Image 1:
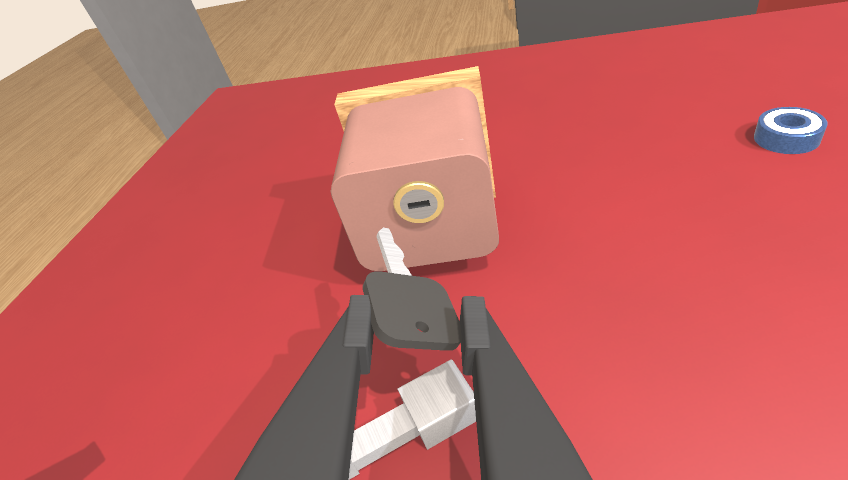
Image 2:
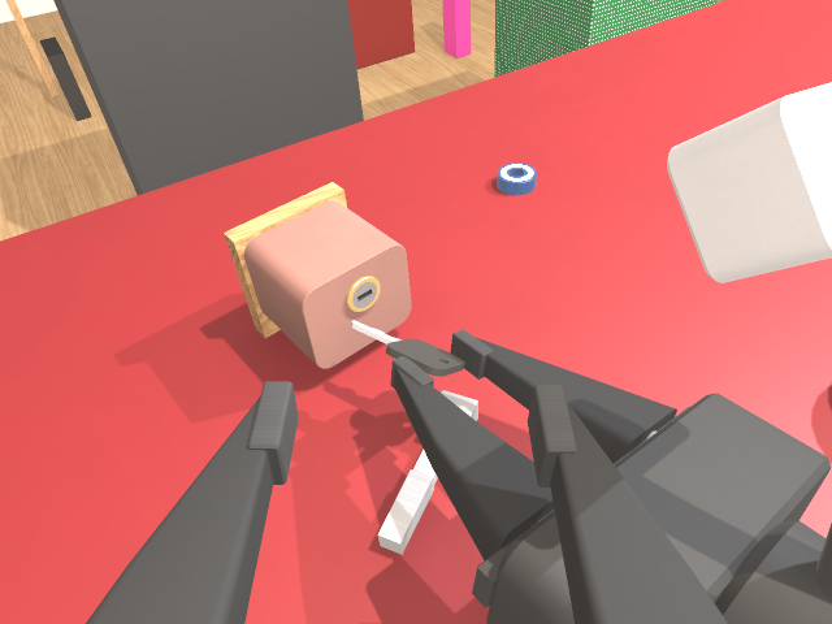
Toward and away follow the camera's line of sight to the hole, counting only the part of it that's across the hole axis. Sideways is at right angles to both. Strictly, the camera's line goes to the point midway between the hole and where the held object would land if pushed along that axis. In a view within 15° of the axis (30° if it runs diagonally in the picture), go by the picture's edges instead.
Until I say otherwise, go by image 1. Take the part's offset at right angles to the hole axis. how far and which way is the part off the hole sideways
11.1 mm left
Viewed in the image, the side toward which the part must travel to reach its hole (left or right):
Right
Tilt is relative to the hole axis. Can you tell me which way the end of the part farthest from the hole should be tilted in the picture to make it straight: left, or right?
Left
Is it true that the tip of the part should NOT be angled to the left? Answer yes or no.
yes
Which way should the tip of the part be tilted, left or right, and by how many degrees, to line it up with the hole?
Right, 15 degrees
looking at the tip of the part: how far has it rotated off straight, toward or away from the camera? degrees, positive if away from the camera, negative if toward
+3°
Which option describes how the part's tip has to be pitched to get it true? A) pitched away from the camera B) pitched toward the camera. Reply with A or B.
B
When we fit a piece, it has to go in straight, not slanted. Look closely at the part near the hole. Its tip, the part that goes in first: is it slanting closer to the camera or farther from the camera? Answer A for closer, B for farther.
B
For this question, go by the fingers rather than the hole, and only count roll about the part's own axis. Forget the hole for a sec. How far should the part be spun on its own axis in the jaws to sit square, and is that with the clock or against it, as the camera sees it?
23 degrees against the clock
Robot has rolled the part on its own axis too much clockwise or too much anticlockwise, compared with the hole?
clockwise
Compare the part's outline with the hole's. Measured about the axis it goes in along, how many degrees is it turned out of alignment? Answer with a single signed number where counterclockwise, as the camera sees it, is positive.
-35 degrees
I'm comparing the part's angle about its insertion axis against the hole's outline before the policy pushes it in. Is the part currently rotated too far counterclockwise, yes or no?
No.
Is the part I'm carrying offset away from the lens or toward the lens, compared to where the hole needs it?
It's offset away from the lens.
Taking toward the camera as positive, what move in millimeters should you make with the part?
6.5 mm
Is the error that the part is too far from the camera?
Yes
